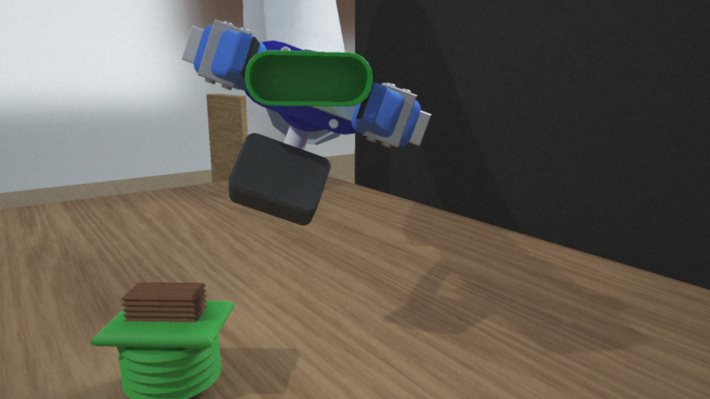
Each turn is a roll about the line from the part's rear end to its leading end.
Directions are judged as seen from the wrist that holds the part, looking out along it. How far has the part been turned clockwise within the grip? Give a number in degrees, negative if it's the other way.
19.1
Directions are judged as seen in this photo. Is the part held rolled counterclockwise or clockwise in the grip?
counterclockwise
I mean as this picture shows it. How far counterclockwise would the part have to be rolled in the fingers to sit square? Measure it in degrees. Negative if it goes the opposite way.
-19.1
